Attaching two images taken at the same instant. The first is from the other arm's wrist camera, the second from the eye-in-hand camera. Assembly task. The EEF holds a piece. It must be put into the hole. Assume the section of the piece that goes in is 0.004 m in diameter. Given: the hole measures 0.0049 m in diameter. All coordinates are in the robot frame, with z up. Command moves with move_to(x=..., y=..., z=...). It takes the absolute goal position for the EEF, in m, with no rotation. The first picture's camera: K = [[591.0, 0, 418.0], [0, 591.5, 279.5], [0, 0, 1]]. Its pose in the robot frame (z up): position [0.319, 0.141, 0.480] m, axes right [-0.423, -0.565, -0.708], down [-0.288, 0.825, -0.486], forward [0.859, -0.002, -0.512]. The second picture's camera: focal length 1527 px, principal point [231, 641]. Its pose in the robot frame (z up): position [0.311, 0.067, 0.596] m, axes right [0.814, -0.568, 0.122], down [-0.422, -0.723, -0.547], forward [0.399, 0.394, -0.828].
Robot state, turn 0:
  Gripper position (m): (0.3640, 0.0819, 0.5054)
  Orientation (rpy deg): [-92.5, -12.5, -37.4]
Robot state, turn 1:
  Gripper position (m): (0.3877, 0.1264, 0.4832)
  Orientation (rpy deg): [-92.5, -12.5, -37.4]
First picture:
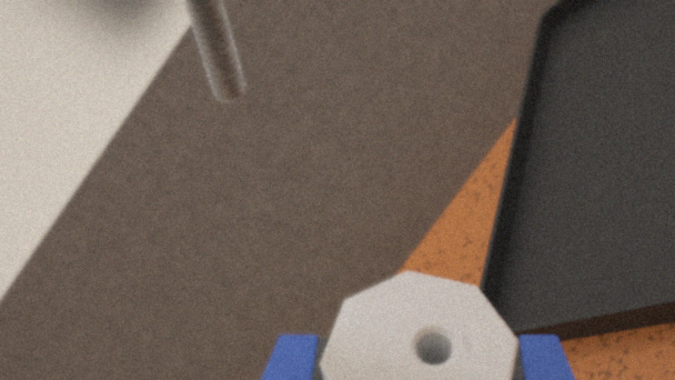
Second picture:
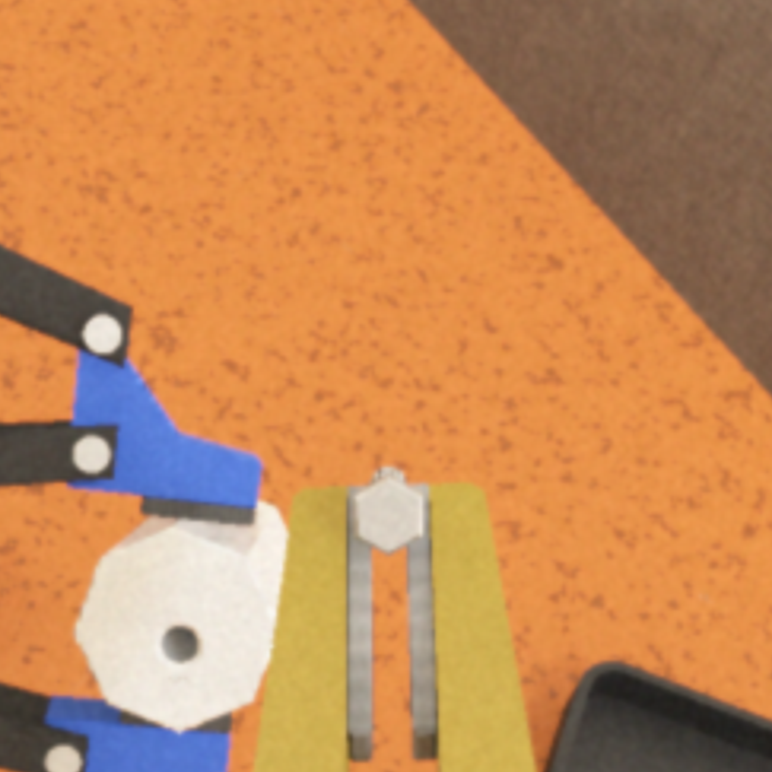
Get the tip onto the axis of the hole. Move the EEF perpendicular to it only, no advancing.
move_to(x=0.3604, y=0.1280, z=0.4621)

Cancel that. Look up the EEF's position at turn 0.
(0.3640, 0.0819, 0.5054)

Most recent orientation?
[-92.5, -12.5, -37.4]
